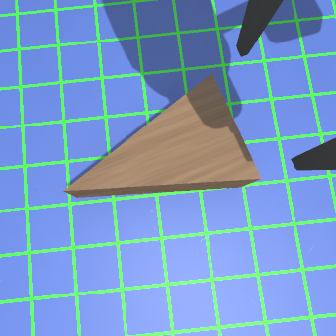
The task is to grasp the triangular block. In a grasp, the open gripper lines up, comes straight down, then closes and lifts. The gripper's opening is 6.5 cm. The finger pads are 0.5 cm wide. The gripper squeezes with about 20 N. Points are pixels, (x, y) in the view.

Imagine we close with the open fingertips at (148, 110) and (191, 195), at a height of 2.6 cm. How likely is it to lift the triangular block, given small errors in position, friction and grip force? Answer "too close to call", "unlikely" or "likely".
likely
